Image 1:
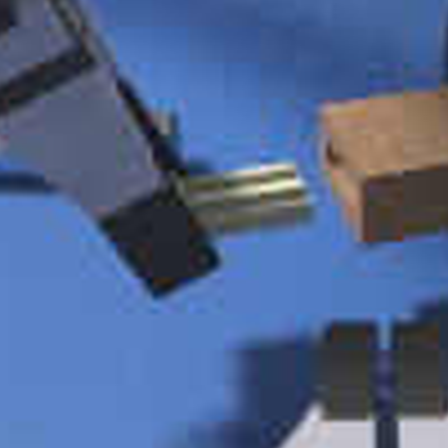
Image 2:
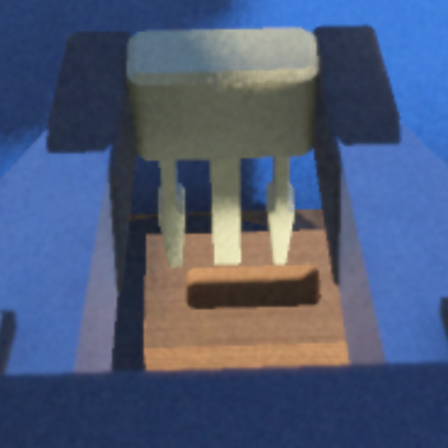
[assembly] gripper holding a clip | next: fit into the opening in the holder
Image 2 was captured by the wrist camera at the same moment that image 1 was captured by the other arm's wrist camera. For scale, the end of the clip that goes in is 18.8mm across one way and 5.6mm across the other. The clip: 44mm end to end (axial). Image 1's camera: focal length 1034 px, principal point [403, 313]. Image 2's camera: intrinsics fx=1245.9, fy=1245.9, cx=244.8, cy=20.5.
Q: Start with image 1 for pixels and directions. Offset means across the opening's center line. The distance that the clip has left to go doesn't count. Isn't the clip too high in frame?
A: No
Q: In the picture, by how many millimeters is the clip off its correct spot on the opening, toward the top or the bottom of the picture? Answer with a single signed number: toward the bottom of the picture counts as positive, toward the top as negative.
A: +2.3 mm
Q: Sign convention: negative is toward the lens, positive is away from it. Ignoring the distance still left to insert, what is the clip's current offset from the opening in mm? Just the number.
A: -3.0
